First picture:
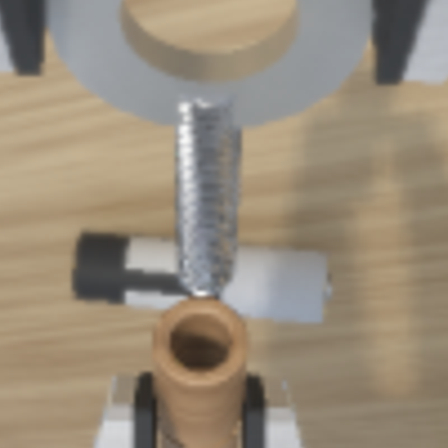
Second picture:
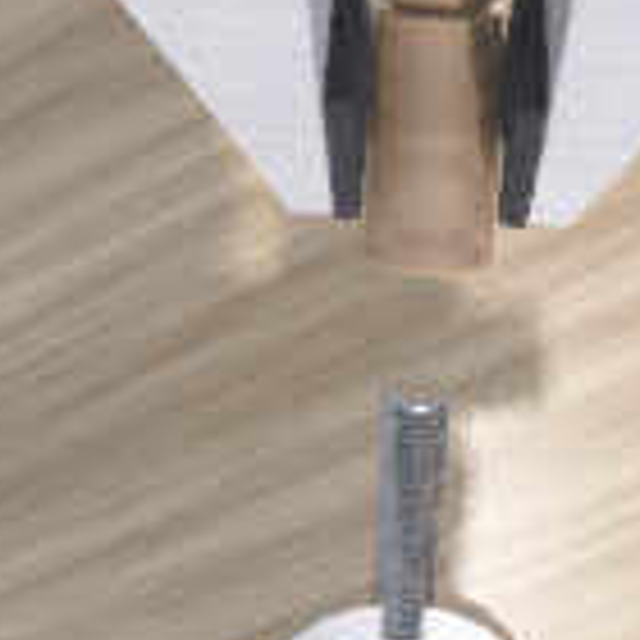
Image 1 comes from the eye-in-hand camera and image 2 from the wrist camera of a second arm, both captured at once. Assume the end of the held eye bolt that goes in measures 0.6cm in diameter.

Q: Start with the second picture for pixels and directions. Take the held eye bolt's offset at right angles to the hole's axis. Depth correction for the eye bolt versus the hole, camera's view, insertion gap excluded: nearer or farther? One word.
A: nearer

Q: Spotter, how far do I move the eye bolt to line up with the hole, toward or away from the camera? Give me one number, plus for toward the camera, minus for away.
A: +1.9 mm

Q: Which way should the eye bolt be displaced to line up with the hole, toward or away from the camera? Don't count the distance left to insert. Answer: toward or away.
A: toward

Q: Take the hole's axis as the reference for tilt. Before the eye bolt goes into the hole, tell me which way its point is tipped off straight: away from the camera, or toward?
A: Toward

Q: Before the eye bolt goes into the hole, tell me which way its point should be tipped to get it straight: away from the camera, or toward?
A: Away
